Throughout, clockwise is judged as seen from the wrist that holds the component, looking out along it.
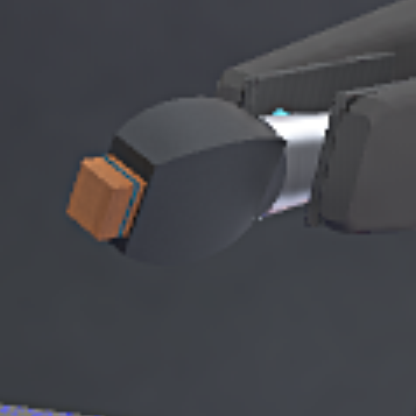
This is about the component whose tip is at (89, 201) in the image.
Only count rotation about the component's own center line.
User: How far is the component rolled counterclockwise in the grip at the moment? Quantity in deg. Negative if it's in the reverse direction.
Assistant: 15
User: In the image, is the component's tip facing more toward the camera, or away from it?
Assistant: Toward
